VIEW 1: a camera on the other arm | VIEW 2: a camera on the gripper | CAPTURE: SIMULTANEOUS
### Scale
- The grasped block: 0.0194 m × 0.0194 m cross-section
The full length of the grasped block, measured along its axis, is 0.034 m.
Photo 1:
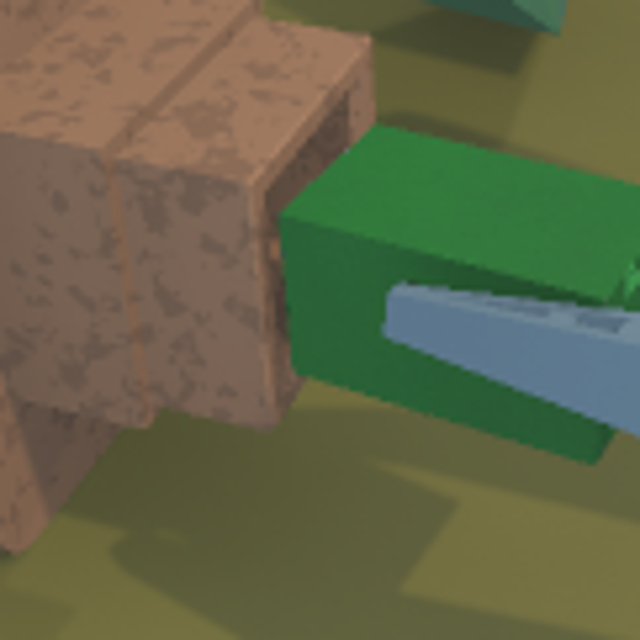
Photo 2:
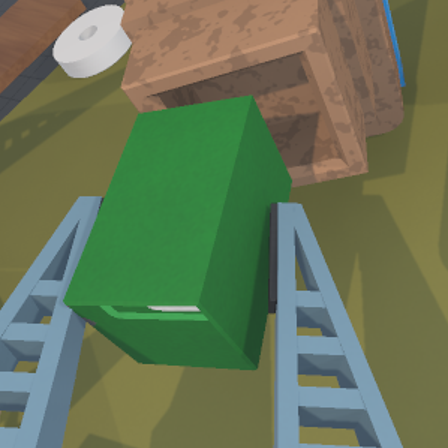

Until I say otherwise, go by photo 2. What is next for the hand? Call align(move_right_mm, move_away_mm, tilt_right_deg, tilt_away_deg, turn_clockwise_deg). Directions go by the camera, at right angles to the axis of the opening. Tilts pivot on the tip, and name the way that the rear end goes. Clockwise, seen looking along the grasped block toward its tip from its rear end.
align(5.3, -0.4, 7, -2, -1)
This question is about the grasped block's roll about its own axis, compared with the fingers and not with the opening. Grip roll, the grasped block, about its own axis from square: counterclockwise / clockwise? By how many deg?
counterclockwise, 22 deg
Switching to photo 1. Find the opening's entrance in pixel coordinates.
(324, 231)
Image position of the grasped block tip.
(331, 246)
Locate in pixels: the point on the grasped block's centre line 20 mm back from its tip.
(506, 293)
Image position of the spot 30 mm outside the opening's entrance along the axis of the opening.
(594, 284)
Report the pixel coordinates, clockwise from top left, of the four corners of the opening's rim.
(360, 86), (368, 259), (287, 379), (271, 197)
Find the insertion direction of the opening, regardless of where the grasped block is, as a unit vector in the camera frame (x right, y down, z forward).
[-0.94, -0.18, 0.28]
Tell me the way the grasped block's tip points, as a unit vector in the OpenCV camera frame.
[-0.89, -0.23, 0.39]
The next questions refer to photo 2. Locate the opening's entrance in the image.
(251, 134)
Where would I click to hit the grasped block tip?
(218, 146)
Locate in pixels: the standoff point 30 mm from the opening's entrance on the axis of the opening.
(239, 295)
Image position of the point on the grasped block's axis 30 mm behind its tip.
(170, 312)
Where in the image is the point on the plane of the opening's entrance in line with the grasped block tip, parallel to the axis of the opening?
(219, 132)
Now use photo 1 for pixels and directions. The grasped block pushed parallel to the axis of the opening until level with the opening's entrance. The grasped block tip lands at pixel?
(305, 240)
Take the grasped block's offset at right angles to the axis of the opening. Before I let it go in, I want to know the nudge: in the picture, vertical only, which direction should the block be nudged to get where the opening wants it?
Up
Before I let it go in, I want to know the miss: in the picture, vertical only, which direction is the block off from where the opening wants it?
Down
